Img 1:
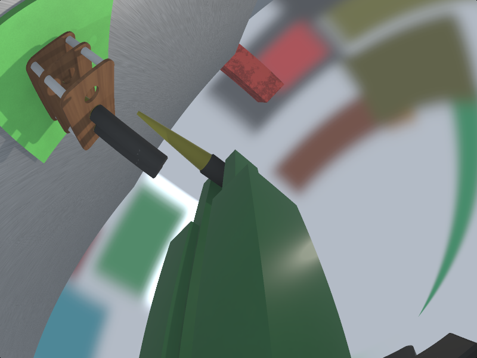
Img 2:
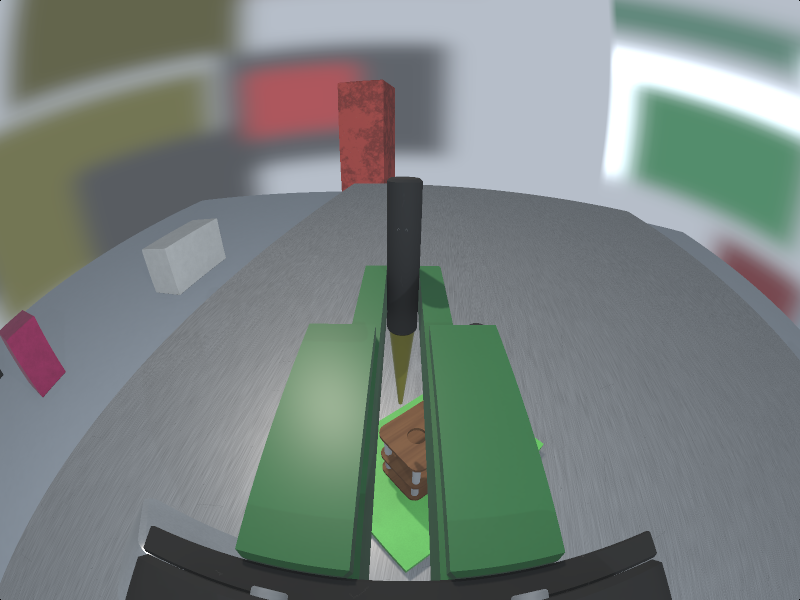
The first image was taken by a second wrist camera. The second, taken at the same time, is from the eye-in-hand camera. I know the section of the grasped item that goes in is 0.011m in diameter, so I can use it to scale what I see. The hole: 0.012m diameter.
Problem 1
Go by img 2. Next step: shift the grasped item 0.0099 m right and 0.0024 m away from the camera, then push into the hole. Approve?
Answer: Not yet. Tilt the grasped item's tail end 4° towards the camera, pivoting on its leading end. Then make that move, and slide it straight in.
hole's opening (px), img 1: [91, 94]
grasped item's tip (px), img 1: [137, 112]
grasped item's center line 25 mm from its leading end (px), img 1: [174, 139]
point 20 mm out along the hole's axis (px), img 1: [113, 112]
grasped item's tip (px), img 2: [400, 402]
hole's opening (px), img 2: [416, 435]
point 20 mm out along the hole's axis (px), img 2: [418, 416]
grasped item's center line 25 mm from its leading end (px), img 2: [401, 366]
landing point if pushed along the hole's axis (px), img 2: [400, 438]
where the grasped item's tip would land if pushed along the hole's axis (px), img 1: [96, 80]
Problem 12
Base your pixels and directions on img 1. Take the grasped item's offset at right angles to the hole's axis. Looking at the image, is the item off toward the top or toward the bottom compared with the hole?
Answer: It's off toward the top of the image.
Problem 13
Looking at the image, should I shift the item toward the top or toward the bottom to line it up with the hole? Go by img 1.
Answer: Shift it toward the bottom of the image.
